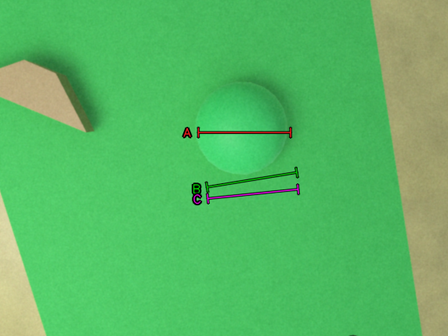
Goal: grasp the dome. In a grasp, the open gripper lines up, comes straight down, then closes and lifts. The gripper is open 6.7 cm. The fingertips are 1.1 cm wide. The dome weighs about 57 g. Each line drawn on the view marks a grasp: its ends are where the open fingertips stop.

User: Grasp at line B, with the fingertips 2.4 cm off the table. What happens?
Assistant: The fingers miss it, and close on air.
